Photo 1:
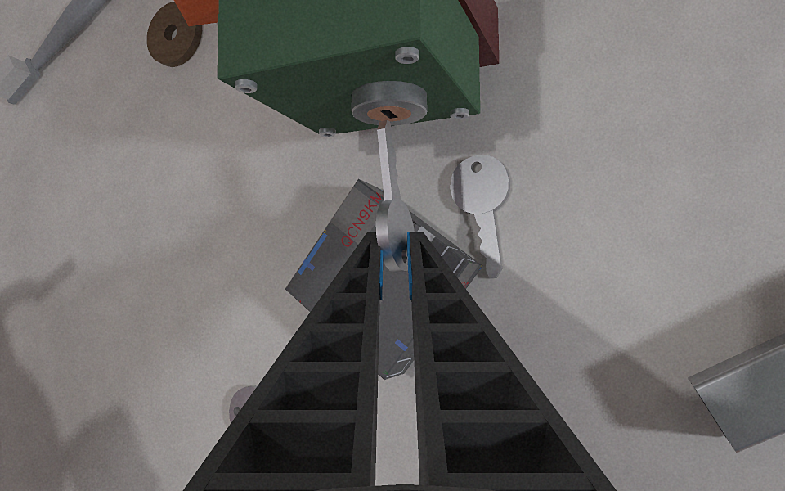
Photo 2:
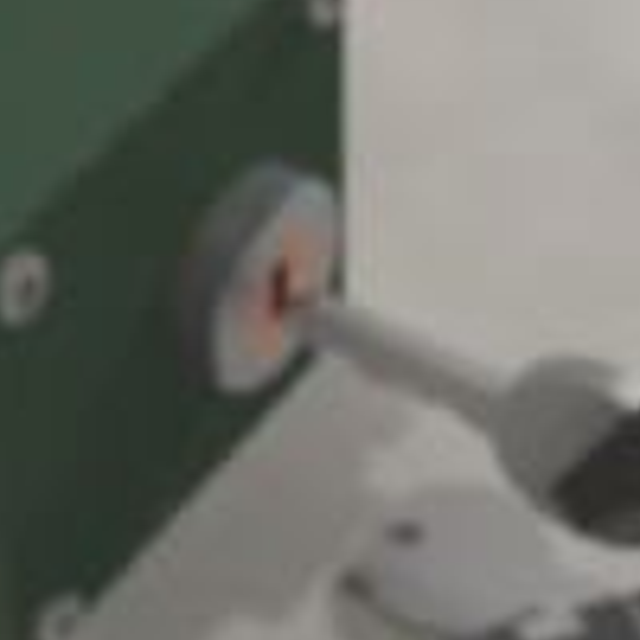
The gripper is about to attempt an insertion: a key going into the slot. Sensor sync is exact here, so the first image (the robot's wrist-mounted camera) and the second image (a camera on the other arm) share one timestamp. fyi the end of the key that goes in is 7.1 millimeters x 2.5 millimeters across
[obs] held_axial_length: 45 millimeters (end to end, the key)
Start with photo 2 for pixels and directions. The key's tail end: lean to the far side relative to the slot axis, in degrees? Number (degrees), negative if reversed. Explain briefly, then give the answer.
If it were straight, the key would be seen about 67° from end-on
It's seen about 73° from end-on
Its tail end leans 73 - 67 = 6° to the far side, so its leading end points to the near side
=> 6

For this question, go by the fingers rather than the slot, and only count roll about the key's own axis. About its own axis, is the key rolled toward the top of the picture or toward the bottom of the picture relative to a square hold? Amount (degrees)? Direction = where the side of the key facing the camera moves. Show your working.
Across its leading end, its midline runs from [281, 318] to [293, 302]
Square in the fingers, that would run from [281, 314] to [292, 306]
So it's rolled about 23° toward the bottom of the picture
=> 23 deg down

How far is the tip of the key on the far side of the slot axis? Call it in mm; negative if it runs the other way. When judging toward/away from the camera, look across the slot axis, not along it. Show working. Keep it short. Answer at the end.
Photo 2: leading end at [287, 310], slot at [280, 289]
Photo 1: leading end at [384, 121], slot at [389, 114]
Let g be the gap along the axis, d the offset away from photo 2's camera, and s the offset downward in photo 2
s ≈ 1.6 mm
In photo 2 it looks 1.5 mm out along the axis: 0.92 g + 0.4 d = 1.5
In photo 1 it looks -1.3 mm across the axis (right is positive): 0.89 d - 0.46 s = -1.3
Solving: g = 1.9 mm, d = -0.6 mm
=> -0.6
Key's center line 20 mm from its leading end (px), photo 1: [391, 188]
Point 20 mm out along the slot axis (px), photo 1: [389, 180]
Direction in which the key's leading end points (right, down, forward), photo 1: [-0.10, -0.99, 0.04]
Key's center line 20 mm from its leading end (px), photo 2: [467, 394]
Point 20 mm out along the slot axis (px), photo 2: [454, 369]
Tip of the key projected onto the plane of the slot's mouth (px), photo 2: [271, 302]
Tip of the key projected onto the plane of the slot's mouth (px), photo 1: [384, 115]

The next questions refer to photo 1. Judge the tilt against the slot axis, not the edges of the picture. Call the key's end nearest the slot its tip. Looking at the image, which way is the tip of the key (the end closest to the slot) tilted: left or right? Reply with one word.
left
